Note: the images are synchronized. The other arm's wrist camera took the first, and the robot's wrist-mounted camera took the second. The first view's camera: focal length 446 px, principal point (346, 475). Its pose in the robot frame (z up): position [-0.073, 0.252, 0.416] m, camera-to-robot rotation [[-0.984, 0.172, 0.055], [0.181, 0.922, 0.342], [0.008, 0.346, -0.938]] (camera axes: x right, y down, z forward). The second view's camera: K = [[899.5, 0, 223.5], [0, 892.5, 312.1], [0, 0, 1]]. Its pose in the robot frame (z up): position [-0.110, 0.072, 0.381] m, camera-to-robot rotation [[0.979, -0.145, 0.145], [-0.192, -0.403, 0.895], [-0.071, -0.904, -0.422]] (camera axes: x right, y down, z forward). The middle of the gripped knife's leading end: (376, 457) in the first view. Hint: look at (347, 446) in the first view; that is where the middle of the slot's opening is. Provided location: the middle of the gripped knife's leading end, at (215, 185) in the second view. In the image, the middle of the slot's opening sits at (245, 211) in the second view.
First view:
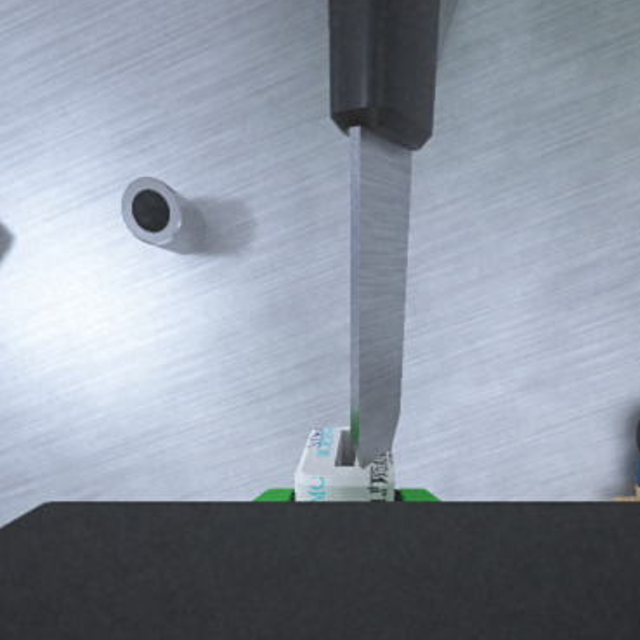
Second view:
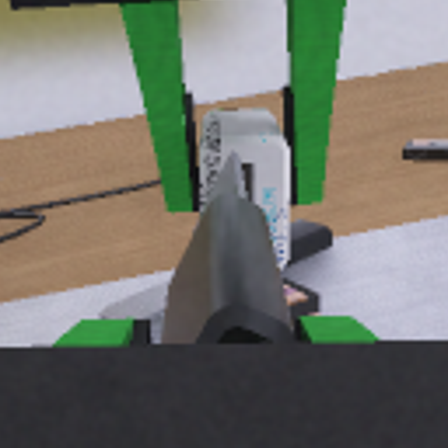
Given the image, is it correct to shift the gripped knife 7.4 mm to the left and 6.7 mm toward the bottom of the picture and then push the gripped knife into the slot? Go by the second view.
No. That move goes the wrong way. Roll the gripped knife 27 deg anticlockwise, as seen from its tail end. Shift the gripped knife 7.4 mm to the right and 6.7 mm toward the bottom of the picture. Then slide it straight in.
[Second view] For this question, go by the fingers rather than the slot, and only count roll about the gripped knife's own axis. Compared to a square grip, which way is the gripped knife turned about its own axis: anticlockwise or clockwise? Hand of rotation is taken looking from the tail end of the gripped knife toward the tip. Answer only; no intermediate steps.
clockwise
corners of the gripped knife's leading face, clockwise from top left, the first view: (359, 468), (388, 446), (391, 447), (363, 469)
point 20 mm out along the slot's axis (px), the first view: (346, 366)
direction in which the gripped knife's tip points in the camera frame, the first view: [0.01, 0.90, 0.43]
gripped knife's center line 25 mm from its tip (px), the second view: (216, 208)
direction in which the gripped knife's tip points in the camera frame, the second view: [-0.01, -0.34, 0.94]
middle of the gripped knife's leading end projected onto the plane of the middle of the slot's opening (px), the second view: (215, 185)
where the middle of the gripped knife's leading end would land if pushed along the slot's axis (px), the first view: (376, 457)
